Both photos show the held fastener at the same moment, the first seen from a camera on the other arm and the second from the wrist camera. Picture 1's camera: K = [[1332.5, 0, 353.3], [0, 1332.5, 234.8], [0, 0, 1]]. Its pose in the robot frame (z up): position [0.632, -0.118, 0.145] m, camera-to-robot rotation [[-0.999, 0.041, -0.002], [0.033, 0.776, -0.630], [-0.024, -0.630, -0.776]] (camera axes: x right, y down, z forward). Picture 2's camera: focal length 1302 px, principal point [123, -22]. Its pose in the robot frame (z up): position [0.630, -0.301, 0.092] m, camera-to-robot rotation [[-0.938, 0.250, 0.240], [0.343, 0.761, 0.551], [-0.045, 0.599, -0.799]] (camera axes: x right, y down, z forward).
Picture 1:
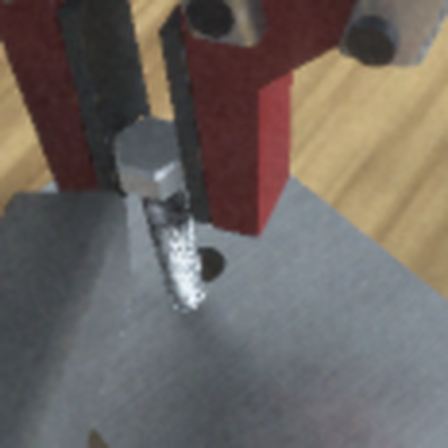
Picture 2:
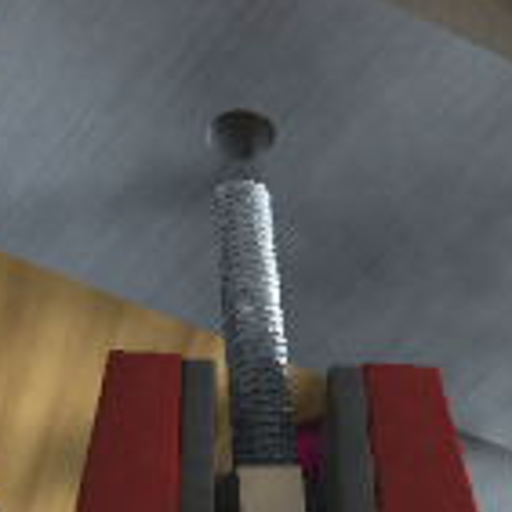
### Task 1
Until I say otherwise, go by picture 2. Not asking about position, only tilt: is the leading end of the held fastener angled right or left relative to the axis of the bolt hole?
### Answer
Left
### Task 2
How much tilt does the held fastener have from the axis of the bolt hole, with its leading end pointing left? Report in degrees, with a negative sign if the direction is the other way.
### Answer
+2
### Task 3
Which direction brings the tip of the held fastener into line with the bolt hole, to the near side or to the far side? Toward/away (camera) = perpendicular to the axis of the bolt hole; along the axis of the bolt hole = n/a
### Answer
Near side
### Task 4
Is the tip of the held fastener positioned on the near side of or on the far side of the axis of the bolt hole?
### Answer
Far side
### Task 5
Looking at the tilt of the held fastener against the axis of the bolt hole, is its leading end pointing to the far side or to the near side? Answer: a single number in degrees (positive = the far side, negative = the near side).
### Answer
-6
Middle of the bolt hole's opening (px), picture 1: [202, 264]
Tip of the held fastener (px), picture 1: [186, 294]
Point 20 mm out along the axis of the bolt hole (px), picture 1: [183, 160]
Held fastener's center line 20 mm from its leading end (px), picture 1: [165, 205]
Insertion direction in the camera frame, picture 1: [0.02, 0.63, 0.78]
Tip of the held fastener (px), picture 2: [242, 195]
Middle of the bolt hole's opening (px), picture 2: [240, 135]
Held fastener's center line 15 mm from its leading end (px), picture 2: [254, 343]
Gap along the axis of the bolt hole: 1.5 mm
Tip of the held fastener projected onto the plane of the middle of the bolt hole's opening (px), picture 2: [241, 183]
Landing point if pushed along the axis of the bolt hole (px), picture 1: [187, 301]
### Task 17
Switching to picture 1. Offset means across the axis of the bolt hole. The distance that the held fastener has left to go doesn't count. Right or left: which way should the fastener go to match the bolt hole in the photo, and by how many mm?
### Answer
Right, 2.7 mm
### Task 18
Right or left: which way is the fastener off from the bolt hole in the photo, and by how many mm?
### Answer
Left, 2.7 mm
